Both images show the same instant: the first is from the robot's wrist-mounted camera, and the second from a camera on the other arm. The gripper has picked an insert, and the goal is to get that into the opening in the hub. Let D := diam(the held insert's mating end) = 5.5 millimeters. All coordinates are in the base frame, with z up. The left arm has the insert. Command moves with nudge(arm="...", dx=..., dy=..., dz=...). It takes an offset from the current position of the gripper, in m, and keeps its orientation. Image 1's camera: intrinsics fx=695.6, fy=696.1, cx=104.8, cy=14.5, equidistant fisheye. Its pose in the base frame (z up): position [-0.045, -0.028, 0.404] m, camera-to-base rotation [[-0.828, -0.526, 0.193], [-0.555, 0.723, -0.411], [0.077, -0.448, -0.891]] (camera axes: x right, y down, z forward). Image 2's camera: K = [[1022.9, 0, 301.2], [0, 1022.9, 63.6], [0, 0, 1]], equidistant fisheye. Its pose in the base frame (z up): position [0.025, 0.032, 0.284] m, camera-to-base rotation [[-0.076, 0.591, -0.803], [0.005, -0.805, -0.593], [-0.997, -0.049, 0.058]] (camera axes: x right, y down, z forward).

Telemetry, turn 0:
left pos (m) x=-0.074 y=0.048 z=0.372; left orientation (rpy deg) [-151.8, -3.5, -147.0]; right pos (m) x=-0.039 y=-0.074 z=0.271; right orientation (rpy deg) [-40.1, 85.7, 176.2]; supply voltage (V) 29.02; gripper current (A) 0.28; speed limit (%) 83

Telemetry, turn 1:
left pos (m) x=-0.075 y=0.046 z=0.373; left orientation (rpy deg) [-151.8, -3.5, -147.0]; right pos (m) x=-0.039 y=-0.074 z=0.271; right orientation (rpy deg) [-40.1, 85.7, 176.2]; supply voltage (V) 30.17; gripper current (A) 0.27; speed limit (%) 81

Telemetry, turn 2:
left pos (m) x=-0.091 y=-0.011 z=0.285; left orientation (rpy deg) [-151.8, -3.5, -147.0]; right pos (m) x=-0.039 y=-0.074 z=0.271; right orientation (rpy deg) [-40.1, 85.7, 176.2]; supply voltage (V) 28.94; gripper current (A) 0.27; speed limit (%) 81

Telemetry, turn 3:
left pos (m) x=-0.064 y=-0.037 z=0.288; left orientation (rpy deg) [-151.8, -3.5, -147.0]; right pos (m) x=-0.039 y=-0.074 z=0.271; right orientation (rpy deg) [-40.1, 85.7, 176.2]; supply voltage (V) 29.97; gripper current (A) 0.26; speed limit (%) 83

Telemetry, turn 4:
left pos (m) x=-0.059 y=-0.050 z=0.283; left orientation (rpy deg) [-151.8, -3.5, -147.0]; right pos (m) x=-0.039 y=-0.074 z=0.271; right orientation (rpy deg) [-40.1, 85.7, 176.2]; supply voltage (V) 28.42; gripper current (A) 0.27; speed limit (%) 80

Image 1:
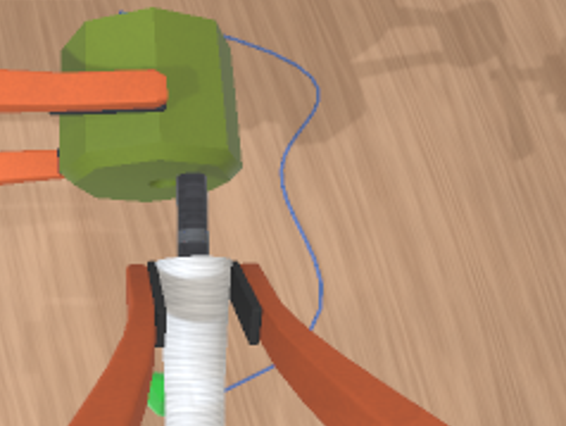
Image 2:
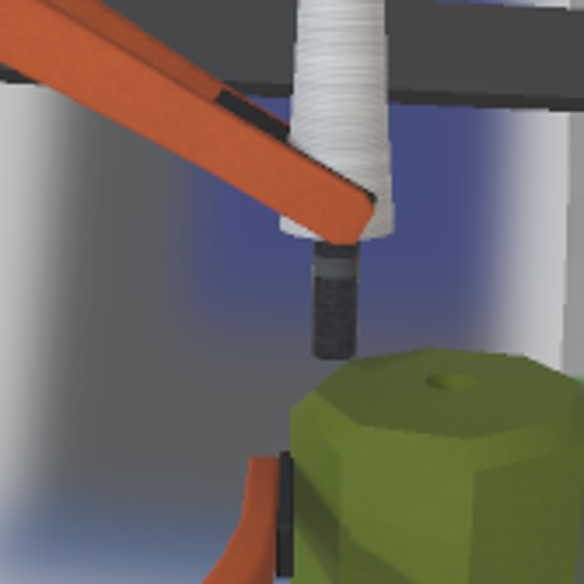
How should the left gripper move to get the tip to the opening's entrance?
nudge(arm="left", dx=0.003, dy=0.000, dz=-0.014)
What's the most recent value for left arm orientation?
[-151.8, -3.5, -147.0]
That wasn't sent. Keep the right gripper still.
nudge(arm="right", dx=0.000, dy=0.000, dz=0.000)
